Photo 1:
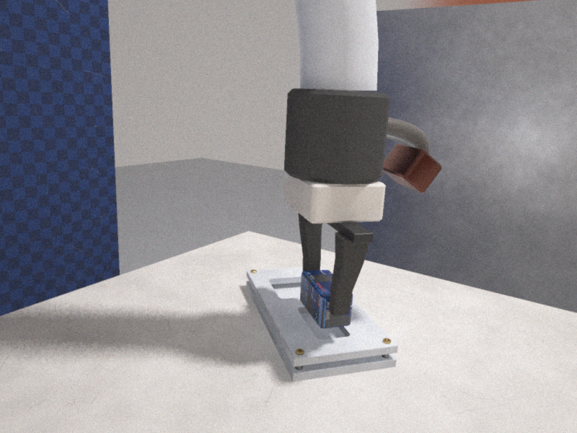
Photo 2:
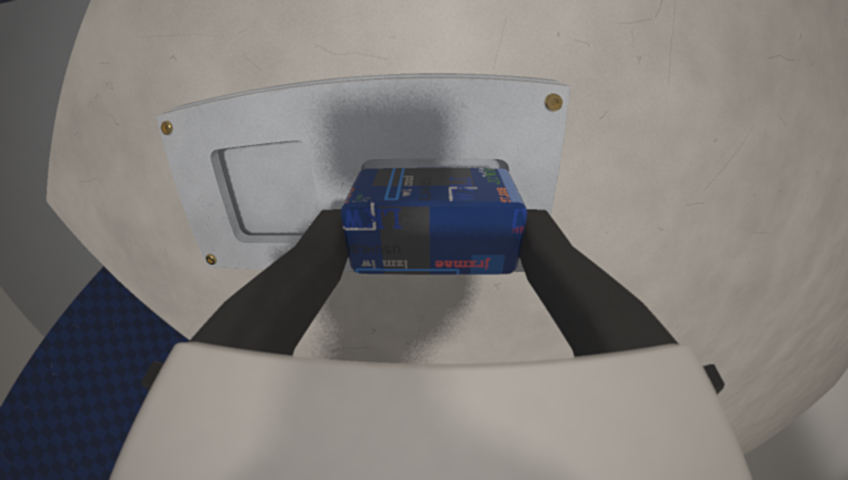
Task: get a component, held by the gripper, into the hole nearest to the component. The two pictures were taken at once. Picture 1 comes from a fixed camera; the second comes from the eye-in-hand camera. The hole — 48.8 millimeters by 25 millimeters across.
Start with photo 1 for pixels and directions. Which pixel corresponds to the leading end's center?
(323,312)

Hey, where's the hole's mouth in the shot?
(322,321)

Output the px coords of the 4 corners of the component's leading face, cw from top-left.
(300,300), (326,297), (350,325), (321,328)

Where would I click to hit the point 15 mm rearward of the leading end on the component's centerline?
(325,293)

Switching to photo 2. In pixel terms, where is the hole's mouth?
(435,193)

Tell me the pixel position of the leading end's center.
(434,200)

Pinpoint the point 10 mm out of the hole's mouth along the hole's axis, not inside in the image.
(435,207)

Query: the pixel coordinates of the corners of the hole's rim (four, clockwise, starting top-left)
(359,159), (510,159), (503,225), (367,224)

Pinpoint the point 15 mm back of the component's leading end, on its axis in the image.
(434,225)

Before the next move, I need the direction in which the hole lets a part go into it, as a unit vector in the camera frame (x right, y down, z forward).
[0.03, -0.56, 0.83]

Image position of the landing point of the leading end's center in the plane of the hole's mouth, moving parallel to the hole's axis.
(434,191)

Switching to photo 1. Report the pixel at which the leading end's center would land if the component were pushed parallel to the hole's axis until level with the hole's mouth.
(323,320)

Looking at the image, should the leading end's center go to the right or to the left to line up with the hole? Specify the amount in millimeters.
0.6 mm left

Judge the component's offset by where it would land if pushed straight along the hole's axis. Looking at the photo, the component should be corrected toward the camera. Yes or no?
Yes

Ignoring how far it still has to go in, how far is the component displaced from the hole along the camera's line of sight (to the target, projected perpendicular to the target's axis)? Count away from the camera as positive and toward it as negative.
+0.6 mm

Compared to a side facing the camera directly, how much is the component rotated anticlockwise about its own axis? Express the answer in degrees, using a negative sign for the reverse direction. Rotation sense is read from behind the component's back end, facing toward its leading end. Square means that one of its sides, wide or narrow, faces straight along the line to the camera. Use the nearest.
23
